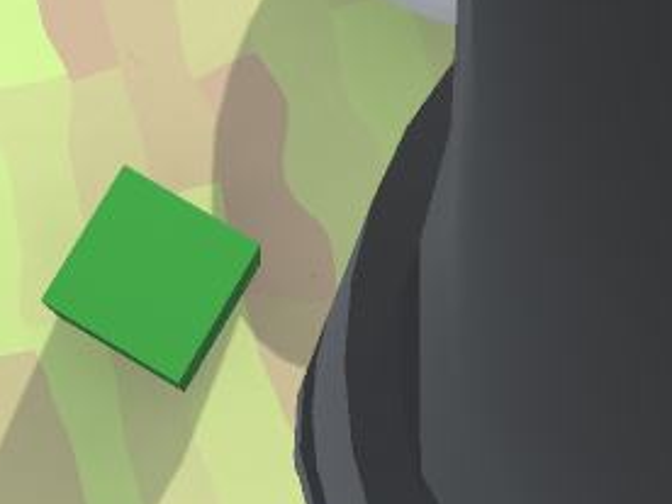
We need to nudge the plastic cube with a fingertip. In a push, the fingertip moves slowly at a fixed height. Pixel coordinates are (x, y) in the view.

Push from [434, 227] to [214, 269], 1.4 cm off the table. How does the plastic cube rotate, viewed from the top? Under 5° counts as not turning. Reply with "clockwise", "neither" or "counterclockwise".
neither
